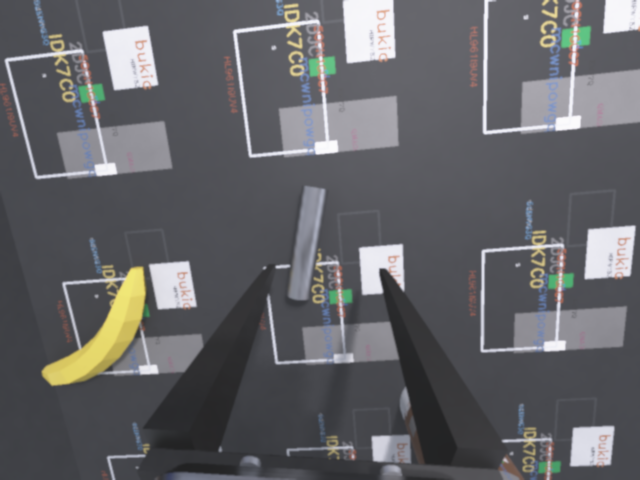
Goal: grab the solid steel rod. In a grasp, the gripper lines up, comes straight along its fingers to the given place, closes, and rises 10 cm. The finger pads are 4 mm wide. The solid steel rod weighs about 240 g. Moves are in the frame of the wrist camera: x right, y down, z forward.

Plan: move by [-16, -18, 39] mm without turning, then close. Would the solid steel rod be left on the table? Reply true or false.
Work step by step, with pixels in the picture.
Open fingertips: [265, 239] and [349, 242]
Their height above the table: 7 mm
Way in: clear.
The fingers overlap it by 15 mm from their tips.
Width at the pads: 21 mm
Once gripped, the pads press on it about 5° from head-on.
Weight: about 240 g
Center of mass: [306, 243]
The pads can hold that.
Answer: false

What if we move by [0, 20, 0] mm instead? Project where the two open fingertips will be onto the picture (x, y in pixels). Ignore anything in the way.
[276, 295] and [378, 300]

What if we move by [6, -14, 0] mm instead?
[285, 246] and [388, 249]

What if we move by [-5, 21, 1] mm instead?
[268, 297] and [371, 302]

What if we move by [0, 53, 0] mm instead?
[276, 344] and [378, 349]
